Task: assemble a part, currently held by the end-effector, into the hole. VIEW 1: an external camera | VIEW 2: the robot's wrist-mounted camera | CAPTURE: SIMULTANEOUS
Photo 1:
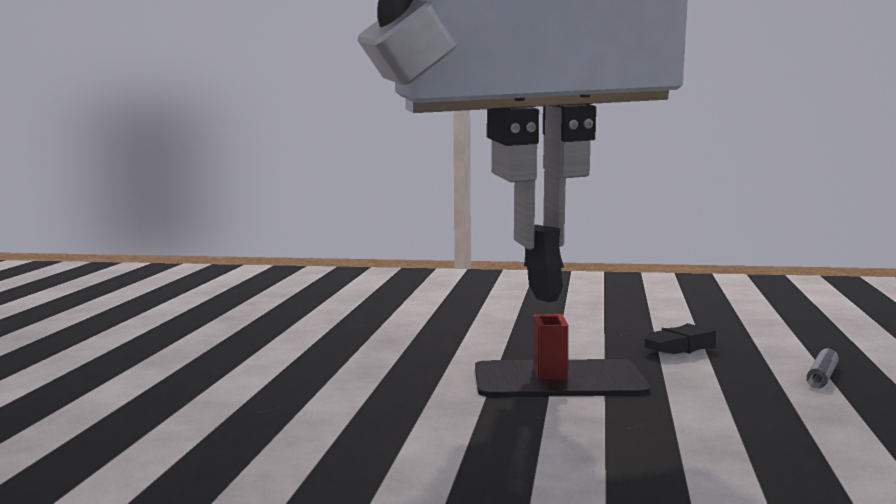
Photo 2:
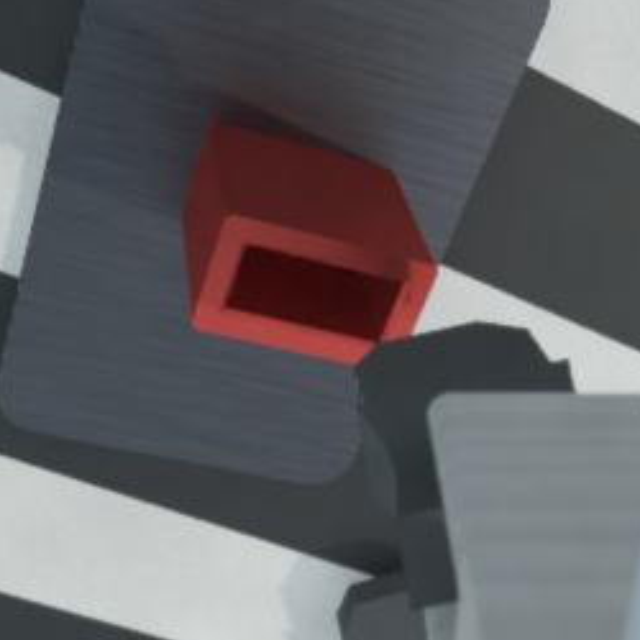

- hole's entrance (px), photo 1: [550, 320]
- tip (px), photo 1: [547, 299]
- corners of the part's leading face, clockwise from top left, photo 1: [536, 299], [544, 297], [557, 300], [549, 302]
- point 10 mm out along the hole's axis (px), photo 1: [550, 300]
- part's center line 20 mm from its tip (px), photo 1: [543, 261]
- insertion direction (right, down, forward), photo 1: [0.01, 0.99, 0.16]
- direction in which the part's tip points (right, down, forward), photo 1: [0.11, 0.98, 0.19]
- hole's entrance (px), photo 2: [315, 297]
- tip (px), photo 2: [429, 351]
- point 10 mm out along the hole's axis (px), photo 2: [327, 342]
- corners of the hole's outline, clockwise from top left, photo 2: [246, 246], [405, 285], [379, 345], [224, 310]
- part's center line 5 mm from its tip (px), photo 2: [439, 371]
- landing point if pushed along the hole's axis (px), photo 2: [416, 317]
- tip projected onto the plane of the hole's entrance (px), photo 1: [546, 314]

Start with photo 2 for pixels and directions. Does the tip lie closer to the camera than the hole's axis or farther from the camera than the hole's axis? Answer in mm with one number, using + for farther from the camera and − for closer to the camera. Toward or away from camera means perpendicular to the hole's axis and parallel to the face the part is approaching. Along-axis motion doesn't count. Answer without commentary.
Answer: 7.0

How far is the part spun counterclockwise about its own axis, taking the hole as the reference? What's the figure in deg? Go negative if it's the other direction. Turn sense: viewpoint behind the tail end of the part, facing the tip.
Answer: 28

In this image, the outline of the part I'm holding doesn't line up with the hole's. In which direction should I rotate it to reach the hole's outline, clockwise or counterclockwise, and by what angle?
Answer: Clockwise, 28°.

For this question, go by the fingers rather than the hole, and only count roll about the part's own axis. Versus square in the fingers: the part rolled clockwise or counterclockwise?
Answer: counterclockwise

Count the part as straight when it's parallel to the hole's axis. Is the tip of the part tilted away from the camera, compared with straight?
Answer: Yes

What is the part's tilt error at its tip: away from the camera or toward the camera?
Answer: The tip is off by 6° away from the camera.

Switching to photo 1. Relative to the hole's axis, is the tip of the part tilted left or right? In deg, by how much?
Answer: 6 degrees right

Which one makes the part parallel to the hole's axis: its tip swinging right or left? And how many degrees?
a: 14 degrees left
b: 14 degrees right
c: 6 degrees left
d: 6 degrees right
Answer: c
